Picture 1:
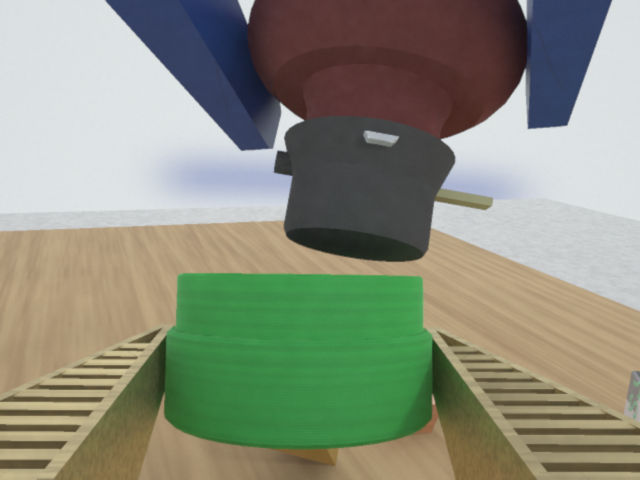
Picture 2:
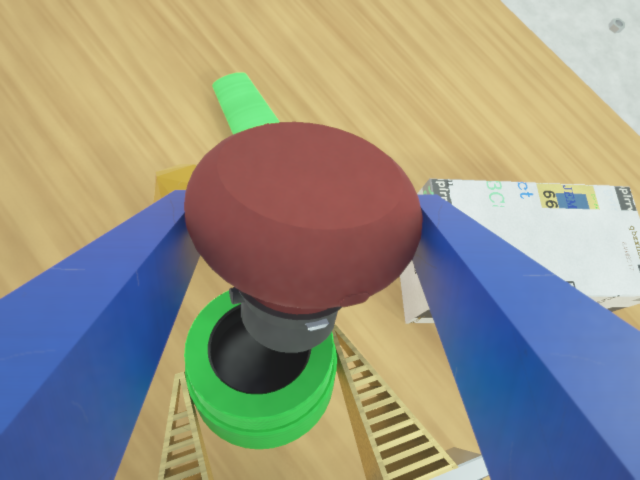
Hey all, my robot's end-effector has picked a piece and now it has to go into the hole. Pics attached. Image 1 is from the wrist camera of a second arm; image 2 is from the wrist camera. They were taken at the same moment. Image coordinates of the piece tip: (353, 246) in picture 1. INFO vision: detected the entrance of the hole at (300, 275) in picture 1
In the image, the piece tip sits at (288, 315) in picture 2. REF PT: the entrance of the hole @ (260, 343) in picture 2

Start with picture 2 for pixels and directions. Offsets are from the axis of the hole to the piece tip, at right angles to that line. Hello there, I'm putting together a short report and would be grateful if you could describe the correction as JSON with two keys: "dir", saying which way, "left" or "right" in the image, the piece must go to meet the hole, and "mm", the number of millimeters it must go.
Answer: {"dir": "left", "mm": 9}

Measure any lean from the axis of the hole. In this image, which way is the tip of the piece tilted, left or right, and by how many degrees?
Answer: Left, 7 degrees

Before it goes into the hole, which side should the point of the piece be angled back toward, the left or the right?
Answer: It should be angled back toward the right.

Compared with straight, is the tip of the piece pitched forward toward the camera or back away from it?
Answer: The tip is pitched forward toward the camera.

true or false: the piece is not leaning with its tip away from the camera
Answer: true

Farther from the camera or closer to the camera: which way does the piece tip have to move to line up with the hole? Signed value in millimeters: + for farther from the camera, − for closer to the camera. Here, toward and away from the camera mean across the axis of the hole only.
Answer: -6

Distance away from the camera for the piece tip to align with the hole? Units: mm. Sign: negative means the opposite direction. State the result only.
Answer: -6
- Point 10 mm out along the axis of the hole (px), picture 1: (301, 219)
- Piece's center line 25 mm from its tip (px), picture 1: (373, 121)
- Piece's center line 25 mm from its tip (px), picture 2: (298, 252)
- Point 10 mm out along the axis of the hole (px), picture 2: (258, 327)
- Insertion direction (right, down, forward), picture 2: [-0.05, 0.61, 0.79]
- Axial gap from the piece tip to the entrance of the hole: 6 mm
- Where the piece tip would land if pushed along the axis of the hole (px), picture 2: (288, 324)
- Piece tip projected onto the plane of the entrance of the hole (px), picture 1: (353, 275)
